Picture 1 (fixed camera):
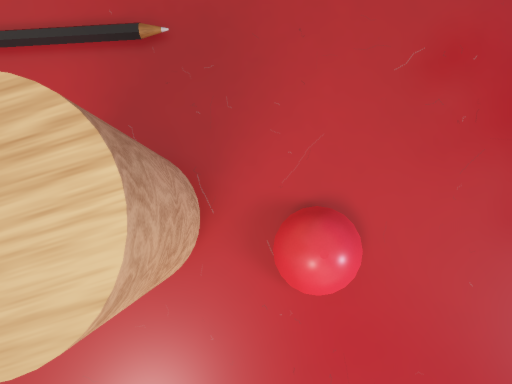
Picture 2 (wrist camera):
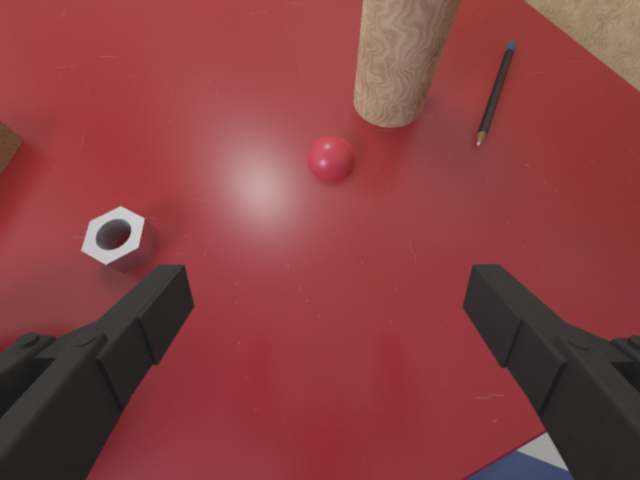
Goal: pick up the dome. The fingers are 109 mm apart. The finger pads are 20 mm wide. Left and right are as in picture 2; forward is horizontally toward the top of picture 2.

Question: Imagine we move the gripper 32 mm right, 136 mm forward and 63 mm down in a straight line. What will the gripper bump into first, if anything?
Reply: Nothing
